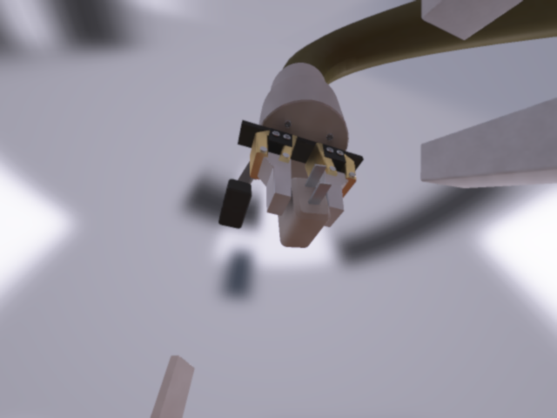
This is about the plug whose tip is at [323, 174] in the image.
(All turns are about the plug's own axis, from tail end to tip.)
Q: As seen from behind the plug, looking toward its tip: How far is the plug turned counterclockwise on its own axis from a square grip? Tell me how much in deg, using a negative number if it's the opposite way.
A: -8

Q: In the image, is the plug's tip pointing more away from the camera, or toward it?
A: Toward
